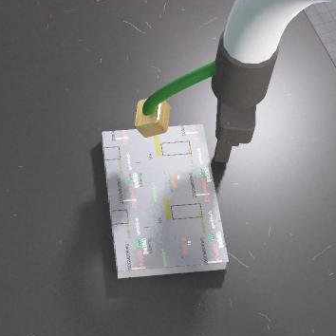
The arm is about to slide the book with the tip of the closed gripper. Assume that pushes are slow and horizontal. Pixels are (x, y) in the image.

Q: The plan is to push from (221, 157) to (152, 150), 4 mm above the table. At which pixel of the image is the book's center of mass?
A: (162, 198)

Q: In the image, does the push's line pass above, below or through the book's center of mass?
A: Above it

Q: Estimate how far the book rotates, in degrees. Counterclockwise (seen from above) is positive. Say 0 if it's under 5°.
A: 32
